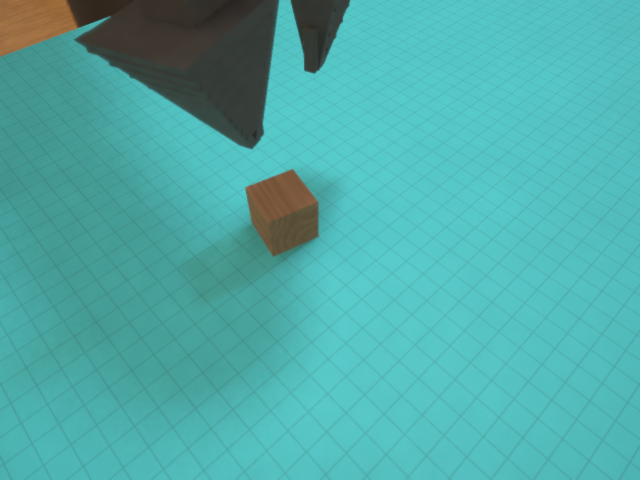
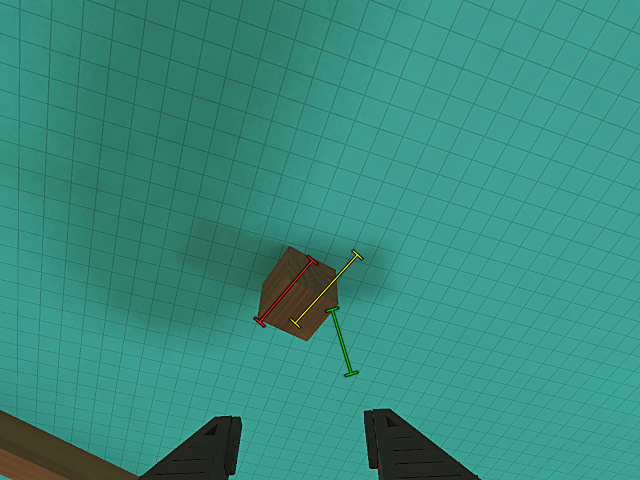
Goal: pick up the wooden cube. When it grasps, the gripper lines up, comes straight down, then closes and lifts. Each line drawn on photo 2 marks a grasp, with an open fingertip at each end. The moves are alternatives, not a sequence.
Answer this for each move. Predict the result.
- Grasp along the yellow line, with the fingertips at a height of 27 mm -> The fingers miss it, and close on air.
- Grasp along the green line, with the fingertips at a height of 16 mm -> A finger hits the wooden cube on the way in.
